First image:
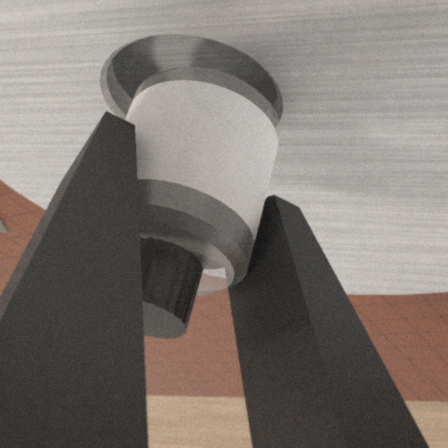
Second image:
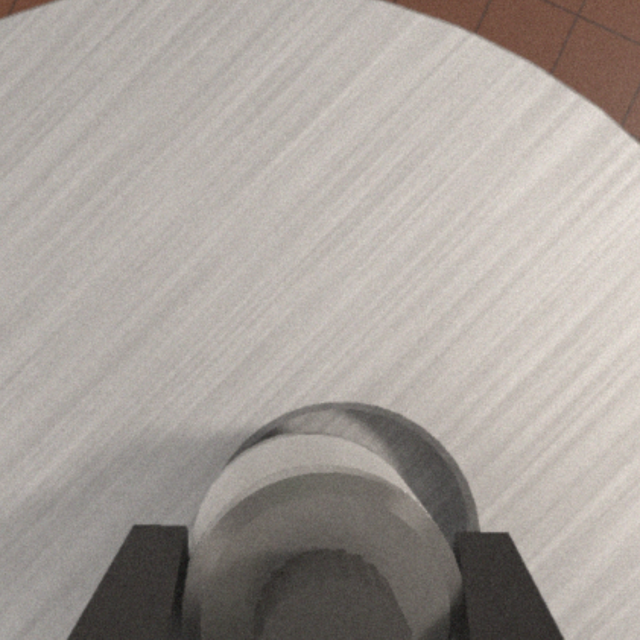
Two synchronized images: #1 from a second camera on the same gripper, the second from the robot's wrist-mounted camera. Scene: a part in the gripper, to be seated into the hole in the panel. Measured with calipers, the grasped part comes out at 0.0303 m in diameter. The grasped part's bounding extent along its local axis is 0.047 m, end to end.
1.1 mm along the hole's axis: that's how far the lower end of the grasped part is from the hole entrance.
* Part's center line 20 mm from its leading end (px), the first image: (182, 193)

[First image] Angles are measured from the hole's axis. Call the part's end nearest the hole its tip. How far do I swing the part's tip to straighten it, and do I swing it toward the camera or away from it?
2°, toward the camera

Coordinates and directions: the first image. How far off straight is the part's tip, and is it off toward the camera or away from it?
2°, away from the camera

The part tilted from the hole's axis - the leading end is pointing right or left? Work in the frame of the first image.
Right
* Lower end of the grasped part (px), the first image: (207, 113)
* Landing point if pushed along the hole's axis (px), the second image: (307, 540)
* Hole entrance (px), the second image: (341, 540)
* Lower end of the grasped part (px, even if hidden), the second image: (307, 542)
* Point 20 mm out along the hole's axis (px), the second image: (343, 578)

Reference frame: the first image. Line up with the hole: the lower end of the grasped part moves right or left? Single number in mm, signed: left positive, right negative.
4.2

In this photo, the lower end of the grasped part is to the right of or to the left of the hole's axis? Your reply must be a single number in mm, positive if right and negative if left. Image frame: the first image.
4.2
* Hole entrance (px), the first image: (189, 99)

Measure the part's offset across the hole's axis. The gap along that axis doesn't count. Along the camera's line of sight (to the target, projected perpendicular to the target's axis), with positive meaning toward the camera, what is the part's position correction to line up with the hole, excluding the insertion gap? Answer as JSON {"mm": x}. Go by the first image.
{"mm": 1.8}

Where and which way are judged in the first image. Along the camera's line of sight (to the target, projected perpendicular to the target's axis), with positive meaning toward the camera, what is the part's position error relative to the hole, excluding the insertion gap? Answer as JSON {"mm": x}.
{"mm": -1.8}
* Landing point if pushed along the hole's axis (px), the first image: (208, 108)
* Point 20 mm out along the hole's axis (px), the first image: (169, 182)
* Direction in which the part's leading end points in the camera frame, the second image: [-0.08, -0.01, 1.00]

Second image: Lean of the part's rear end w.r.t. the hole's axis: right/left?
Right

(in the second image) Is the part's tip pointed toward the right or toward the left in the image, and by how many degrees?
Toward the left, 4°
